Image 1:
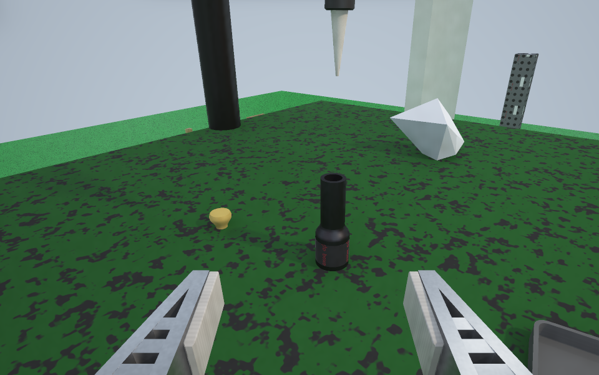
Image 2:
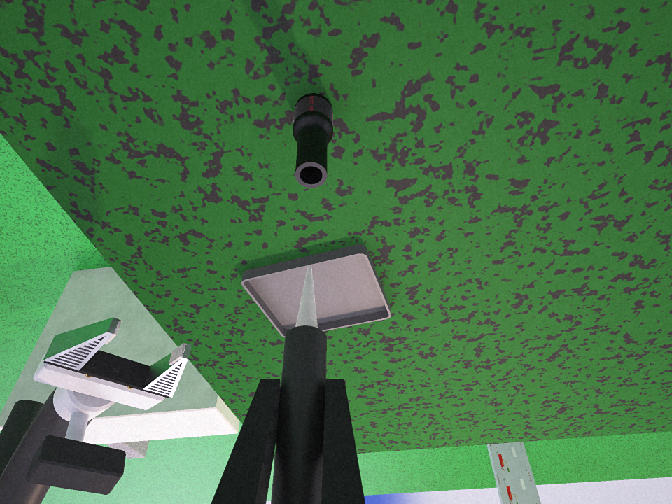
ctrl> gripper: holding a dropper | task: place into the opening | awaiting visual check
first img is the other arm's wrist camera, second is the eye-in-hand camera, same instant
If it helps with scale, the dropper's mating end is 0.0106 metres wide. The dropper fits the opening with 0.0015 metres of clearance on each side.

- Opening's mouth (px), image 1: (333, 177)
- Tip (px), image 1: (337, 75)
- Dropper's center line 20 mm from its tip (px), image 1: (338, 42)
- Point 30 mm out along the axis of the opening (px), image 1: (333, 138)
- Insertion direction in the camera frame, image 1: [0.01, 0.91, 0.42]
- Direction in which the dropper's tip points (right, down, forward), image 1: [-0.01, 0.89, 0.45]
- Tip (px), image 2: (309, 267)
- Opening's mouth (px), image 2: (311, 175)
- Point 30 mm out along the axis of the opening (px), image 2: (309, 208)
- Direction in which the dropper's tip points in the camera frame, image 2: [0.00, -0.76, 0.65]
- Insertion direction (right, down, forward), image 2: [-0.01, -0.73, 0.68]
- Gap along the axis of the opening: 71.6 mm
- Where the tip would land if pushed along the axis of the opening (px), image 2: (312, 176)
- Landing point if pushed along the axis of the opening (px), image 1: (335, 177)

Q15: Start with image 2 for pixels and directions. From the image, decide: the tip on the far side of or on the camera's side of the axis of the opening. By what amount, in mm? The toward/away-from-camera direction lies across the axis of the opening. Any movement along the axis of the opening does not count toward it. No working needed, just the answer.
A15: 1.0 mm to the far side

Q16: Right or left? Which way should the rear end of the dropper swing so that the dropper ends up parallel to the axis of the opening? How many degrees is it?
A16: 1 degree right

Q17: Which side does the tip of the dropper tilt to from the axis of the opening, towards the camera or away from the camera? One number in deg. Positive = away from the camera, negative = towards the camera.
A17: -2

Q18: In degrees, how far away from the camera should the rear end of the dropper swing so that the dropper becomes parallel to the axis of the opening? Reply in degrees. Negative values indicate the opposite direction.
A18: -2
